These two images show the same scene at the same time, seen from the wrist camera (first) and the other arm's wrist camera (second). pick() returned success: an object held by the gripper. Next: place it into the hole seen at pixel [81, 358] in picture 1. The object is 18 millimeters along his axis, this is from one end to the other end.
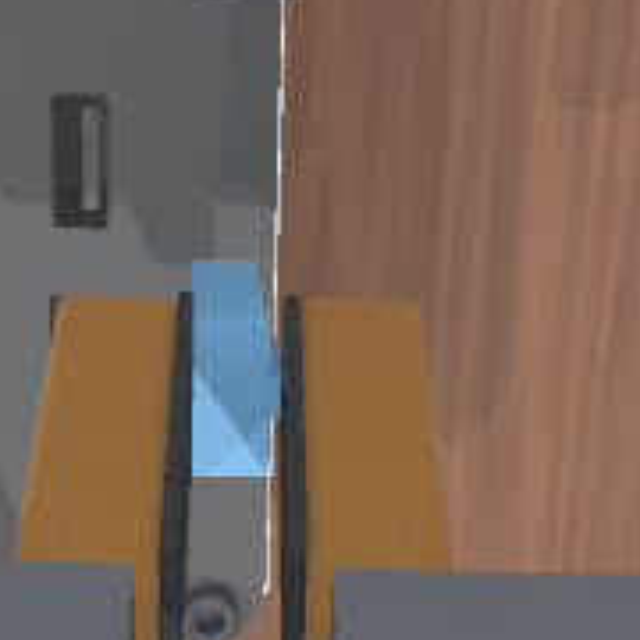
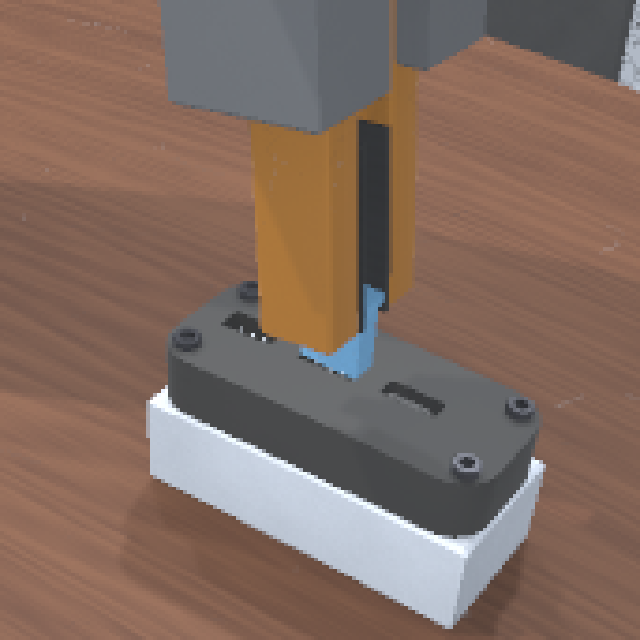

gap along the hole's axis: 12.0 mm

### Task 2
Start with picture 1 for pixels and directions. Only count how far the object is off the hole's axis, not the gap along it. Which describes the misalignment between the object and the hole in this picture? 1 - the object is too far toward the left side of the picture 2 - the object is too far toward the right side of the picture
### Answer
2

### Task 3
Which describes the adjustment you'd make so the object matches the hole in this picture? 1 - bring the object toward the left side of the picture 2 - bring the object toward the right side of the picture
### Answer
1
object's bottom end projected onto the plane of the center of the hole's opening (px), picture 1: (223, 275)

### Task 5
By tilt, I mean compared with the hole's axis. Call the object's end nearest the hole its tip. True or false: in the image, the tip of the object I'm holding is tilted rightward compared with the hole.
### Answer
False

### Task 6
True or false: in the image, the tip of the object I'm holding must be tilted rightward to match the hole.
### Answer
True

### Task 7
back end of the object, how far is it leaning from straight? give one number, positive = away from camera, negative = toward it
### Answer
-2°

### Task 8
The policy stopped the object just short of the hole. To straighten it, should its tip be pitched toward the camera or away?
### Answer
Its tip should be pitched toward the camera.
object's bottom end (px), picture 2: (336, 360)
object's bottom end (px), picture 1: (221, 323)
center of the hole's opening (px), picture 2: (331, 361)
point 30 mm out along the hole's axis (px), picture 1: (54, 500)
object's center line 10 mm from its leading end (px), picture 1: (226, 364)
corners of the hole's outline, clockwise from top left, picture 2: (297, 357), (313, 343), (365, 366), (349, 380)
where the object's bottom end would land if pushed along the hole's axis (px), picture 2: (331, 409)

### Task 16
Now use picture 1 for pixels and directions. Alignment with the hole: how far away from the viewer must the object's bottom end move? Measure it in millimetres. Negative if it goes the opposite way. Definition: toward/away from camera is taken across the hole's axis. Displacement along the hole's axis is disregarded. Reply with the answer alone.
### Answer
10.0
